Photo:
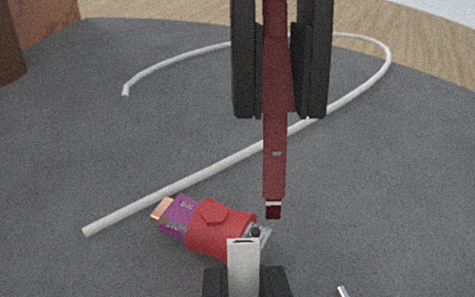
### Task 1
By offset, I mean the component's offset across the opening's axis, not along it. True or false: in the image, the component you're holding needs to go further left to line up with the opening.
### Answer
True

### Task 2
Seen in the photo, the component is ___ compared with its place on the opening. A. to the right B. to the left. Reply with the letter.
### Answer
A

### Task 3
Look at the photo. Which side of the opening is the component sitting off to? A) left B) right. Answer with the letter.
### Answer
B

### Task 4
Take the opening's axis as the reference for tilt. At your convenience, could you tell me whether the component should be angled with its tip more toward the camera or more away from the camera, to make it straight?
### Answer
Toward

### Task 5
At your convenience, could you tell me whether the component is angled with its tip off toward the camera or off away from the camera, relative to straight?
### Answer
Away

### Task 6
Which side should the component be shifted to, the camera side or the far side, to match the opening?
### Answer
The camera side, 7.6 mm.

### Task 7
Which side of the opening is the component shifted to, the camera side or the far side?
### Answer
The far side, 7.6 mm.
